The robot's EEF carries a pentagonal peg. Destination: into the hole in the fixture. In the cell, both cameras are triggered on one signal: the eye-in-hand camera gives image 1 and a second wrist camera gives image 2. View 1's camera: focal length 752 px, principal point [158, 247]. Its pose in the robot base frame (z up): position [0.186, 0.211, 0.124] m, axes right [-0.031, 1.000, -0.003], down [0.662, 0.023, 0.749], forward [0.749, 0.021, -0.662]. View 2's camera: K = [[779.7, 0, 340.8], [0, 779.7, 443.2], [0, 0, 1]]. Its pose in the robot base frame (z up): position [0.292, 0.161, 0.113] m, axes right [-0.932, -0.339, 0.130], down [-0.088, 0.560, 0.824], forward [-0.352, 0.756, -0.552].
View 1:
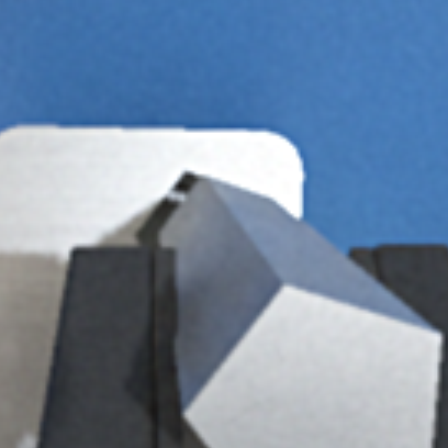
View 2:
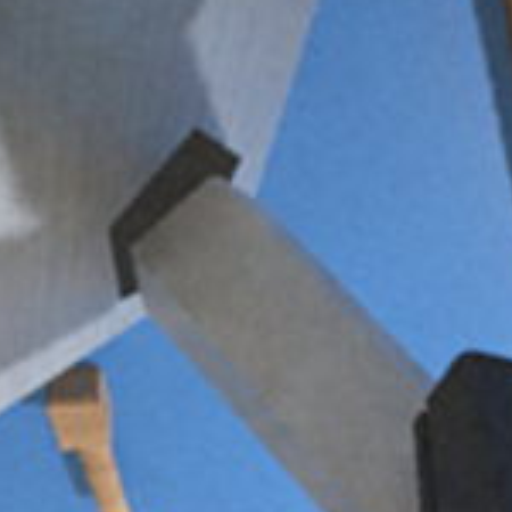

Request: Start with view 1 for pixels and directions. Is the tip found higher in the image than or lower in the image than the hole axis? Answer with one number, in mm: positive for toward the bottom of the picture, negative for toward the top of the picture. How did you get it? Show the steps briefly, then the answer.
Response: Tip at [221, 232], hole at [205, 237]
Gap along the axis ≈ 3.1 mm
Pushed straight in, it lands at [219, 233]
Its miss has a component of 4.5 px toward the top of the picture
Scale that way ≈ 5.87 px/mm
Offset = 4.5 / 5.87 = 0.8 mm
=> -0.8
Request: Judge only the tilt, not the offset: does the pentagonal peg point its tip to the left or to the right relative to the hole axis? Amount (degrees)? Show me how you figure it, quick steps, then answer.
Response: Tip at [221, 232]
50 mm back along its center line: [274, 327]
If it were straight, that would be at [274, 224]
The difference has a component of 1.8 px to the right
At about 9.9 px/mm, that's 1.8 / 9.9 = 0.2 mm
Its rear end leans asin(0.2 / 50) = 0° that way
=> 0°
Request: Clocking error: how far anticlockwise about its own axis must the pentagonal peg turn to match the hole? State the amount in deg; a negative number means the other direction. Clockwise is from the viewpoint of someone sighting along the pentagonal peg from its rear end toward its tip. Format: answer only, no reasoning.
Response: -1
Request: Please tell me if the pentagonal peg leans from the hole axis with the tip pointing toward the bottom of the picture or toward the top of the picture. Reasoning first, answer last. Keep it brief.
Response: Tip at [221, 232]
50 mm back along its center line: [274, 327]
If it were straight, that would be at [274, 224]
The difference has a component of 103.0 px toward the bottom of the picture
At about 9.94 px/mm, that's 103.0 / 9.94 = 10.4 mm
Its rear end leans asin(10.4 / 50) = 12° that way, so its tip points toward the top of the picture
=> up
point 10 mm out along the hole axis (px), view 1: [210, 236]
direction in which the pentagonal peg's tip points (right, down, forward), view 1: [-0.02, -0.21, 0.98]
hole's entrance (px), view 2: [174, 216]
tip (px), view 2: [195, 245]
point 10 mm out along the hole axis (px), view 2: [240, 266]
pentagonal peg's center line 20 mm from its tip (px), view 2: [303, 360]
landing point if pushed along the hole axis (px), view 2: [175, 229]
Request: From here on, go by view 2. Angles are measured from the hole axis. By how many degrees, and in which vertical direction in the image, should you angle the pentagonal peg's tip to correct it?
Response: 9° down
